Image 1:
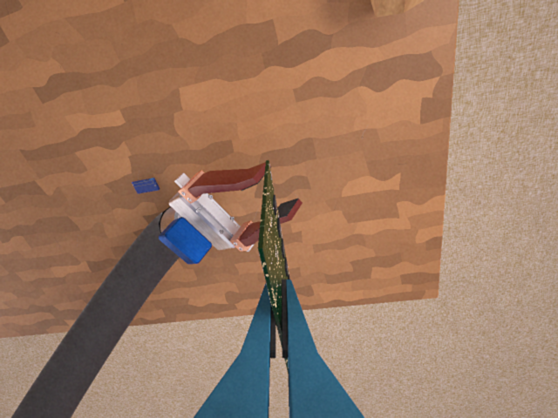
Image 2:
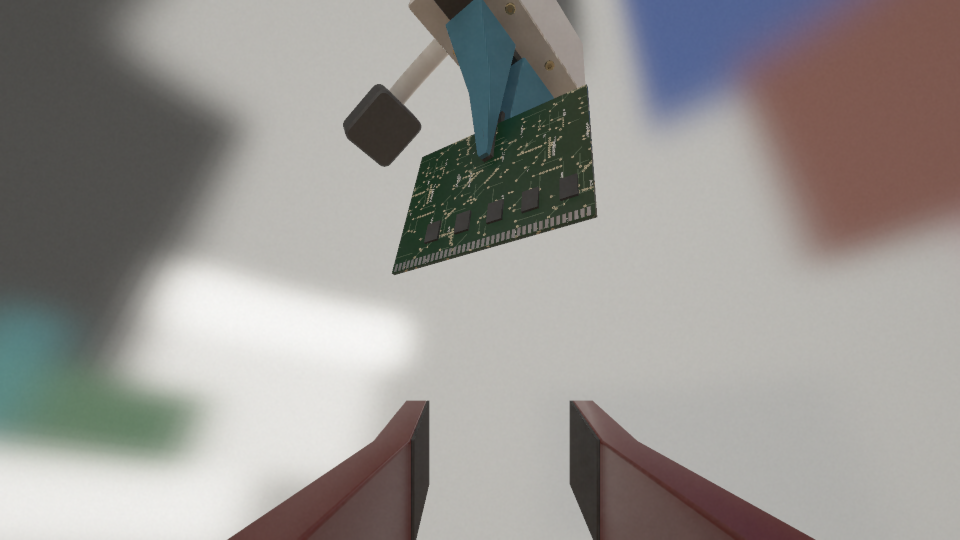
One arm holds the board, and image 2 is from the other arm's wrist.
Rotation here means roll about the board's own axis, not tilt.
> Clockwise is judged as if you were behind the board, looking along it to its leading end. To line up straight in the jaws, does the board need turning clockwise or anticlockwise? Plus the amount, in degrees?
clockwise, 8°
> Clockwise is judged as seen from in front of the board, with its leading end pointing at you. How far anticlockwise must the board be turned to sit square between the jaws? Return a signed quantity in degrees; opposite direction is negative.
8
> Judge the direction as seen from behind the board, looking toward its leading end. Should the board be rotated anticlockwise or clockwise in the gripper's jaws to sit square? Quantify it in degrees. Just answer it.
clockwise, 8°
